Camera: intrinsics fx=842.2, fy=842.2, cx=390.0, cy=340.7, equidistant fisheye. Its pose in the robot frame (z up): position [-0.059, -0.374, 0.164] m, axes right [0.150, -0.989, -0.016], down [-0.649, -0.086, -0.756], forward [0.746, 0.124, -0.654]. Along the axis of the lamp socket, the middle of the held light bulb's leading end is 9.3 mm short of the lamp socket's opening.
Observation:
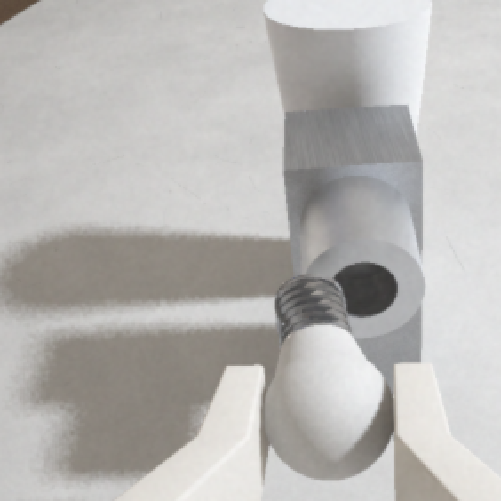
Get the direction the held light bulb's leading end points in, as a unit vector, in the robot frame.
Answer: [0.93, 0.33, 0.14]
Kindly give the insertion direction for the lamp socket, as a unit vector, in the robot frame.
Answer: [0.97, 0.24, 0.00]
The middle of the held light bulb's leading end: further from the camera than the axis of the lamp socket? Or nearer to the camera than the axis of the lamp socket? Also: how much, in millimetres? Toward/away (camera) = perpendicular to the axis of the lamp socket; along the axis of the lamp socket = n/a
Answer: Nearer, 7 mm
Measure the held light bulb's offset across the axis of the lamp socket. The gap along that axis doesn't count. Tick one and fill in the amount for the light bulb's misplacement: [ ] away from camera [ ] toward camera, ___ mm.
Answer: Toward camera, 7 mm
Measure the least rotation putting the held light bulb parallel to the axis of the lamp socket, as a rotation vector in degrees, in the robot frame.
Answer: [-2, 8, -5]
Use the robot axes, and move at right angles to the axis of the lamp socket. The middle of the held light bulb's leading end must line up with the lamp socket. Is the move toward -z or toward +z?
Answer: -z
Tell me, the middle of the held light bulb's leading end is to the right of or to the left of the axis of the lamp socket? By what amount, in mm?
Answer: Left, 11 mm
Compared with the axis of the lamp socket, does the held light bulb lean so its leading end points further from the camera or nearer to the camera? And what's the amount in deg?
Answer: Nearer, 8.1°
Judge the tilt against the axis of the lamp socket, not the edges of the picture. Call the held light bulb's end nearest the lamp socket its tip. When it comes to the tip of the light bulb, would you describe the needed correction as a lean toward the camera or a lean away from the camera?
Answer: Away
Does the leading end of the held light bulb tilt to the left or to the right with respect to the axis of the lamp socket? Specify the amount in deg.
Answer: Left, 5.4°
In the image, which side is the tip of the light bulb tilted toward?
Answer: Left
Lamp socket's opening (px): (363, 290)
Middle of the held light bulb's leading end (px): (308, 297)
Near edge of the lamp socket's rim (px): (362, 262)
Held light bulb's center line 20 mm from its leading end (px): (322, 375)
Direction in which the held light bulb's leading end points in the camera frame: [-0.19, -0.74, 0.65]
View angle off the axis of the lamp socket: 37.4°
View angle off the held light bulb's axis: 45.7°
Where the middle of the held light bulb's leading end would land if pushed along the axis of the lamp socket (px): (307, 269)
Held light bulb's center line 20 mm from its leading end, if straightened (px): (310, 366)
